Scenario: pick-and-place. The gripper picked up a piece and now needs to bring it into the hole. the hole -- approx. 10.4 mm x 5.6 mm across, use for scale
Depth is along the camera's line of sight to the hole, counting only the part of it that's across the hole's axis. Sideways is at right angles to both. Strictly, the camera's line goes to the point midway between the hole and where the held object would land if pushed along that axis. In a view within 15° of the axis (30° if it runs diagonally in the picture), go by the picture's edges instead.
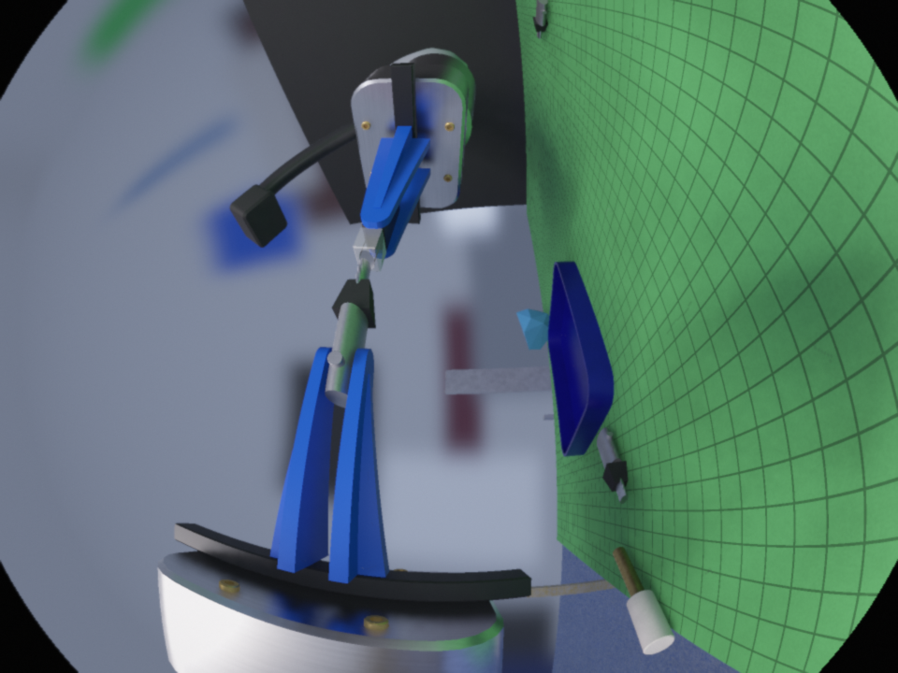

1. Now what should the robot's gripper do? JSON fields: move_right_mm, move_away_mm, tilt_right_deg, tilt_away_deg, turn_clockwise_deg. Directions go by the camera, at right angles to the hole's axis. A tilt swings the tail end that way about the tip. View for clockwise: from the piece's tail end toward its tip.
{"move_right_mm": 0.0, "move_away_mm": 0.0, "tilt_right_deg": -5, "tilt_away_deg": 2, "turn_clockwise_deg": 0}

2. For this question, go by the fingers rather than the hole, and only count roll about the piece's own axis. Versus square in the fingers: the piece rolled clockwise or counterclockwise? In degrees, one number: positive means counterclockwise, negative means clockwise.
0

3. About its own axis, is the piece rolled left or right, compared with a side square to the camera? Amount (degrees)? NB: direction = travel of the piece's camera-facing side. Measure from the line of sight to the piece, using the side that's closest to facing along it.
18° left
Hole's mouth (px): (366, 260)
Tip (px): (365, 265)
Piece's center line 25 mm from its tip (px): (353, 323)
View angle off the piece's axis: 51°
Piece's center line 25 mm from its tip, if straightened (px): (346, 322)
